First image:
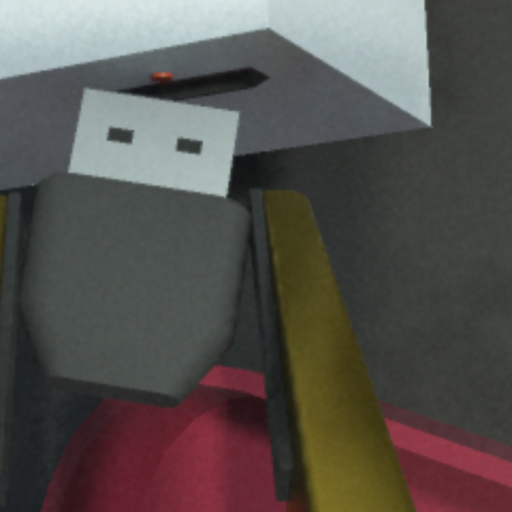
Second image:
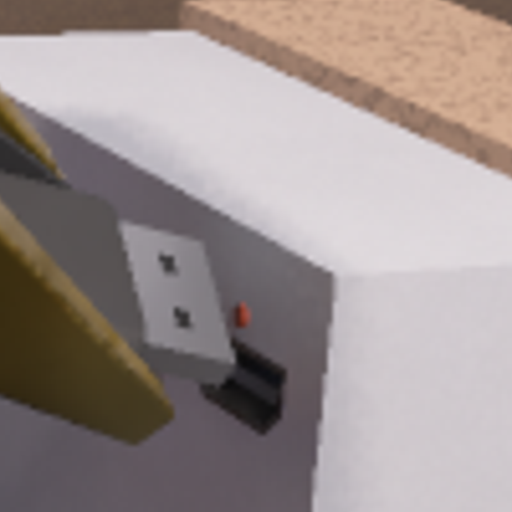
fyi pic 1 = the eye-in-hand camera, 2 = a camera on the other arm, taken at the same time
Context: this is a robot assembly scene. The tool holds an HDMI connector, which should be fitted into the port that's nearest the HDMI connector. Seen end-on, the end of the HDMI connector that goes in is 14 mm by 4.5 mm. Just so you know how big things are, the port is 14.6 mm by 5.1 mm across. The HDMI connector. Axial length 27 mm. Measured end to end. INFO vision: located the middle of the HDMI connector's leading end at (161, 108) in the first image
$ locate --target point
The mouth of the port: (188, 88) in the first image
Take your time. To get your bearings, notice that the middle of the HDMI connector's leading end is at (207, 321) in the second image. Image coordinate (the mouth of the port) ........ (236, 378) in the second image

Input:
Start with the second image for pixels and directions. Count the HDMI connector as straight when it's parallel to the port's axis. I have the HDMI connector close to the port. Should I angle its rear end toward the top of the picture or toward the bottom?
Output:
Bottom
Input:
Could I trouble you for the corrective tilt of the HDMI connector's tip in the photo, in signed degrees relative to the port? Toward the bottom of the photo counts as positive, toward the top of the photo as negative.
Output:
-15°
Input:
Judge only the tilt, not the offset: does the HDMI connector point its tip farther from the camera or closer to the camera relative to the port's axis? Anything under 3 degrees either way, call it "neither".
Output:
neither
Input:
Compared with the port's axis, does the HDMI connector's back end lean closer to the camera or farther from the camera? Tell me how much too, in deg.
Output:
1 degree closer
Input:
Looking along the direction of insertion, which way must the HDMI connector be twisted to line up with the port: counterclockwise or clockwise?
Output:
counterclockwise
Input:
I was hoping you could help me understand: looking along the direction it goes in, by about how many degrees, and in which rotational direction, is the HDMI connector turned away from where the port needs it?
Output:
29° clockwise
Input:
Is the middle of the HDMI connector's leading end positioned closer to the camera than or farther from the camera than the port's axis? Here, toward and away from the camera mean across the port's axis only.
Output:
closer
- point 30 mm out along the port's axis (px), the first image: (198, 408)
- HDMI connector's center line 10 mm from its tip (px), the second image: (100, 296)
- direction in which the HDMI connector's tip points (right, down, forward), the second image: [0.89, 0.15, 0.44]
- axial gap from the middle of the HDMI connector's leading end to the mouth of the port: 3.0 mm
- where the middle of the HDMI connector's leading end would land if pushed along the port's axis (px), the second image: (240, 319)
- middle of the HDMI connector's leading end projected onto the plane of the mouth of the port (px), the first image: (160, 76)
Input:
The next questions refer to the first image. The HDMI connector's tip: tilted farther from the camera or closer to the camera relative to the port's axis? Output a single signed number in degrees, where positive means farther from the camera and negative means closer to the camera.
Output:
11
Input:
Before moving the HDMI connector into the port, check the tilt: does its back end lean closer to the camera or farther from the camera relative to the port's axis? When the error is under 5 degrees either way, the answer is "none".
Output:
closer
